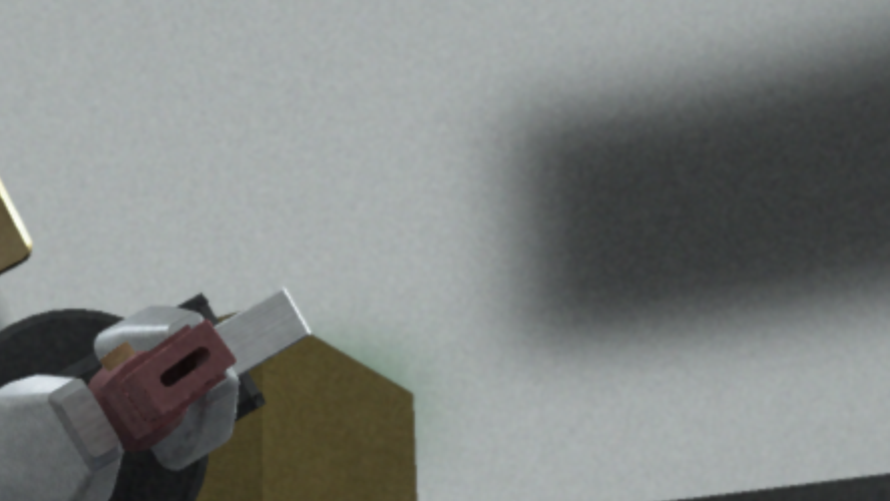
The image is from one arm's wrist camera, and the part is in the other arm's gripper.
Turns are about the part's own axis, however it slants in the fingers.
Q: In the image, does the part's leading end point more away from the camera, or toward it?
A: toward

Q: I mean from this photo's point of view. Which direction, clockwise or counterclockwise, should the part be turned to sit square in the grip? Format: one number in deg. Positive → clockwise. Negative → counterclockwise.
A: 5

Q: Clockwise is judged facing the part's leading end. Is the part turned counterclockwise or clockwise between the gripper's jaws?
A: counterclockwise
